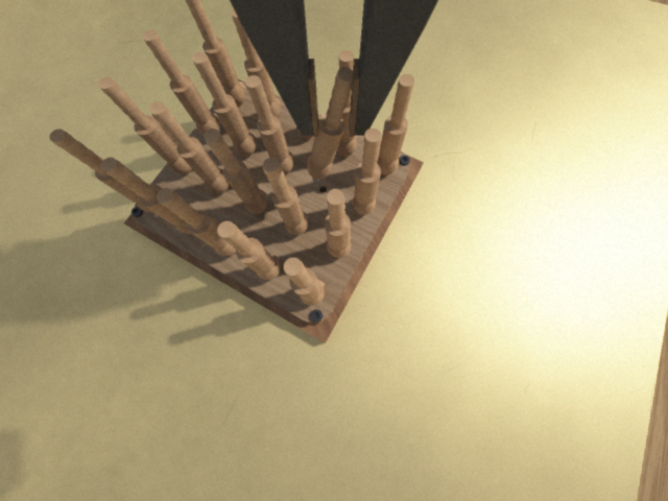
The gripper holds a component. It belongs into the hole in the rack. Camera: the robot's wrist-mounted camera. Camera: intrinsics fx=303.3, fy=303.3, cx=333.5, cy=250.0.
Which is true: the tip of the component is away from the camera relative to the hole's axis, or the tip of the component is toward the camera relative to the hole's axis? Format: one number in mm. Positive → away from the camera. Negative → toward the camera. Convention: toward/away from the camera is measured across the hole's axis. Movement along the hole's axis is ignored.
1

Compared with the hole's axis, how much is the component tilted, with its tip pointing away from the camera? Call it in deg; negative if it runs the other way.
3

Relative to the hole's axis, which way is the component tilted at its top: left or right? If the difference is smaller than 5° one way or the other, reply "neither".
Right

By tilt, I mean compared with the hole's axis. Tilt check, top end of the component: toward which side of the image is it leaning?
Right

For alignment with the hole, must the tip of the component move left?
No

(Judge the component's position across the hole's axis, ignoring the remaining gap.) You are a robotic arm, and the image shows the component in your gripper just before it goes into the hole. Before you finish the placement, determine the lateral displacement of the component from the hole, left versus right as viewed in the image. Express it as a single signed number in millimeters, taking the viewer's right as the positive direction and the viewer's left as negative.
-3 mm
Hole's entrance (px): [323, 189]
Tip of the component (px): [315, 178]
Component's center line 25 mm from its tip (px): [323, 153]
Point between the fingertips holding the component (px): [334, 128]
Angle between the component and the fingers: 12°
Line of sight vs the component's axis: 30°
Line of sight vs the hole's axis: 28°
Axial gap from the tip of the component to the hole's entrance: 12 mm
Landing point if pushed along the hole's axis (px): [317, 189]
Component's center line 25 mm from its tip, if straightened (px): [310, 152]
